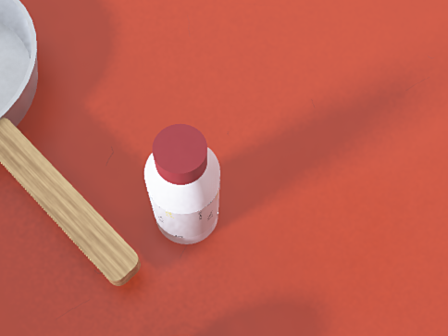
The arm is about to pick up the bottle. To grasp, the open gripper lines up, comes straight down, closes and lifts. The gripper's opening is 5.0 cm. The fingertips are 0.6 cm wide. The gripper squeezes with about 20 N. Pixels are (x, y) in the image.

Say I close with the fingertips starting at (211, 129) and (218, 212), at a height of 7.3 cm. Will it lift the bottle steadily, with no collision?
No.
